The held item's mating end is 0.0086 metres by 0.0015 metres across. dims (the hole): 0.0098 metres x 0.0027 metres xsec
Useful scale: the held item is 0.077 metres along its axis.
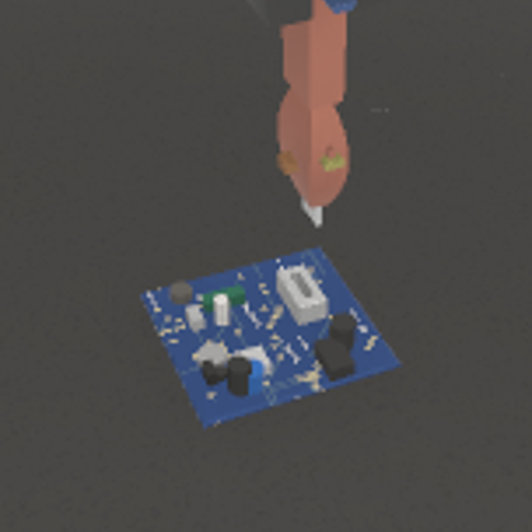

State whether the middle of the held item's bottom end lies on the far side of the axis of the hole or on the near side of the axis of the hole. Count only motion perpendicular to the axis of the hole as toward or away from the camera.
near side
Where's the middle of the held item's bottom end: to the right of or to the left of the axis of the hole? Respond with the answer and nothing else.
right
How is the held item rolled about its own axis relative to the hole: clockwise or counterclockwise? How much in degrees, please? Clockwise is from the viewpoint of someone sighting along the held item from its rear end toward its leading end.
Unclear from this view: somewhere between 17 deg clockwise and 19 deg counterclockwise. A closer look or another angle would help.
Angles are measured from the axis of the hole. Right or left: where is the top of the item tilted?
left
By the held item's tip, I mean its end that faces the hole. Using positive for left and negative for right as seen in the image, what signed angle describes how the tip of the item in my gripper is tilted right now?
-2°
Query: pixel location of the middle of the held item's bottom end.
x=311, y=214
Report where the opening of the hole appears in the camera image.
x=301, y=284
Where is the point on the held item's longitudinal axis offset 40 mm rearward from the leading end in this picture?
x=313, y=54
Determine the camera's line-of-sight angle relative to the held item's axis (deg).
50 deg
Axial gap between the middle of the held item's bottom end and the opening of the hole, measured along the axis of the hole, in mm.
25 mm
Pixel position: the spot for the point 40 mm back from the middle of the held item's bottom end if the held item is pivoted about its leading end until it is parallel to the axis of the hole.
x=320, y=50
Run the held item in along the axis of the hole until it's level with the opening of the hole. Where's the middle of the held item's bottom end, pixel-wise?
x=307, y=296
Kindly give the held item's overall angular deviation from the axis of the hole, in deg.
3 deg
